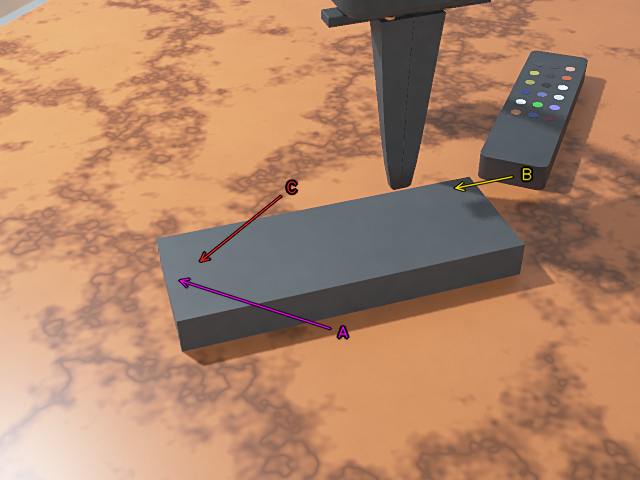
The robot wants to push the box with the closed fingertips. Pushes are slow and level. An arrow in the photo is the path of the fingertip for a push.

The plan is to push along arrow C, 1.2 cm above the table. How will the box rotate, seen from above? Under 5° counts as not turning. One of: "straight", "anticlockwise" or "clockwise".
anticlockwise
